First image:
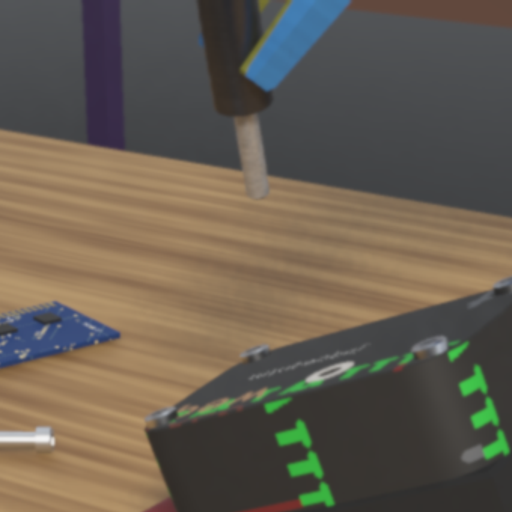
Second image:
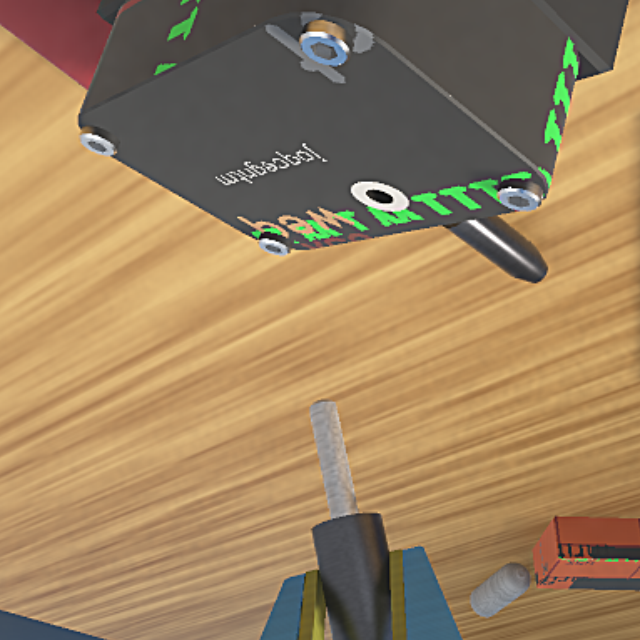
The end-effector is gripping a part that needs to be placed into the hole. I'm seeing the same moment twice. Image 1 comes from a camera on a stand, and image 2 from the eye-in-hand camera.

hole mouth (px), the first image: (329,372)
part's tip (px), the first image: (258,195)
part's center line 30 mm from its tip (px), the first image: (233,36)
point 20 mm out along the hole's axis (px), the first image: (290,265)
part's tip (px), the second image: (321,402)
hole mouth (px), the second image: (379,196)
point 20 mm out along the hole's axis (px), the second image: (345,316)
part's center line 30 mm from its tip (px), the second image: (364,609)
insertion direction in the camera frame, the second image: [0.26, -0.93, 0.26]
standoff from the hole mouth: 33.3 mm
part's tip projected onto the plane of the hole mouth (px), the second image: (380,199)
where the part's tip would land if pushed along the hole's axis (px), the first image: (325,374)
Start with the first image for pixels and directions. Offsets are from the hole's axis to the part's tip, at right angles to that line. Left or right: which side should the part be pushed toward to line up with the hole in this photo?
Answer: right
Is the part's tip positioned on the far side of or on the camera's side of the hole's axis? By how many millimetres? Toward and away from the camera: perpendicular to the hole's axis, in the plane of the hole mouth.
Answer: camera's side, 0.3 mm
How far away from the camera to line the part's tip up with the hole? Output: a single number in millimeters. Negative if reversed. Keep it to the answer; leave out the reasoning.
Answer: 0.3
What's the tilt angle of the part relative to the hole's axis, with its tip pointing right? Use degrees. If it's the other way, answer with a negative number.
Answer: -10
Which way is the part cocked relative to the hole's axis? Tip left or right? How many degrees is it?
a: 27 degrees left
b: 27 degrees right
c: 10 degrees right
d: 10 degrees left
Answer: d
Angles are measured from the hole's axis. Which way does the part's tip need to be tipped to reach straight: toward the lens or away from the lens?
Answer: Toward the lens, by 26°.
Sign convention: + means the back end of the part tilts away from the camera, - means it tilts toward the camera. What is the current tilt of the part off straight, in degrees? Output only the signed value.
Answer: -26
